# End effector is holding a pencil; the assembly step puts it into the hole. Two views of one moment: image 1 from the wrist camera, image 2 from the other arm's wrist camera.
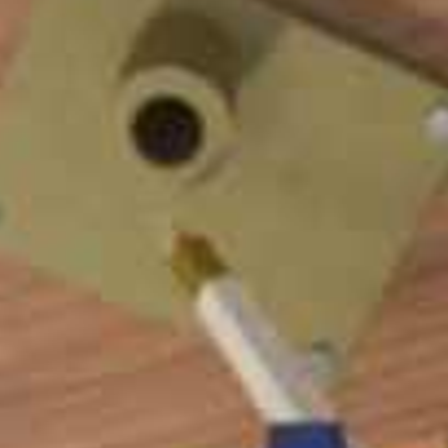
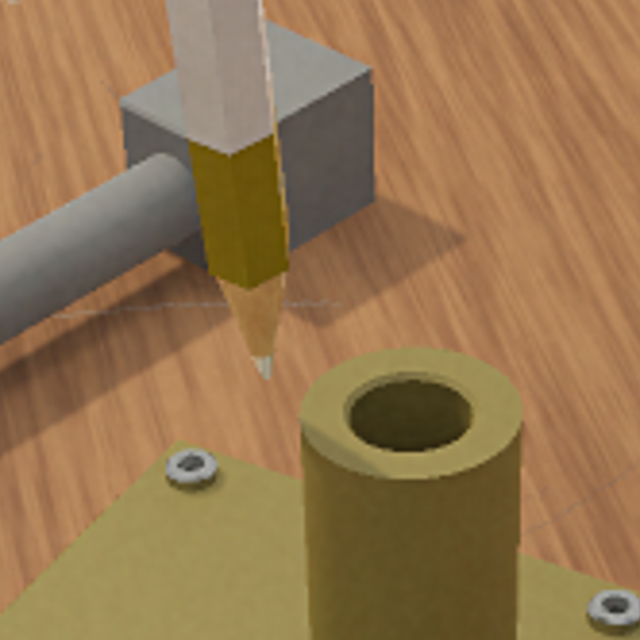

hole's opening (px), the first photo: [167, 131]
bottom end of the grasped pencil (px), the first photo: [165, 218]
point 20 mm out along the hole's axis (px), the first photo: [156, 176]
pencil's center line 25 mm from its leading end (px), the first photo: [208, 281]
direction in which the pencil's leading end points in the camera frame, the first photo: [-0.31, -0.42, 0.85]
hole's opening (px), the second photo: [410, 411]
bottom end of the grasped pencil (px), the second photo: [266, 376]
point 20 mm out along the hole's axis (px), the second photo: [408, 206]
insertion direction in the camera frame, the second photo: [0.05, 0.67, 0.74]
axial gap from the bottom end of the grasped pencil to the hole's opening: 0.0028 m
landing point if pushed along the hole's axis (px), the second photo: [267, 403]
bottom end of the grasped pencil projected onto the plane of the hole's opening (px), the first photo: [167, 212]

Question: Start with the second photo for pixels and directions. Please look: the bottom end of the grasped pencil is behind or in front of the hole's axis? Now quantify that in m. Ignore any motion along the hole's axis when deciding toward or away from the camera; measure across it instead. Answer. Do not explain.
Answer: 0.0020 m behind

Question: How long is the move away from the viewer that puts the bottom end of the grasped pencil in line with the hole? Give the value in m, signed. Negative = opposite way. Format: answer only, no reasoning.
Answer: -0.0020

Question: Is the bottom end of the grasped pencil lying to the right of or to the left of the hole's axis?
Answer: left

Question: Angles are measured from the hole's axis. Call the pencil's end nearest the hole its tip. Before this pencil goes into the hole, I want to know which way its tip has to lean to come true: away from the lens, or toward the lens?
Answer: Toward the lens

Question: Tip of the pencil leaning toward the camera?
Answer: No

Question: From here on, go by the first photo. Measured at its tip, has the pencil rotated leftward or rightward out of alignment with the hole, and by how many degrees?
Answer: Leftward, 17°

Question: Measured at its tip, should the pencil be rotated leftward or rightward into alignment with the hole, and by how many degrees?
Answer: Rightward, 17°
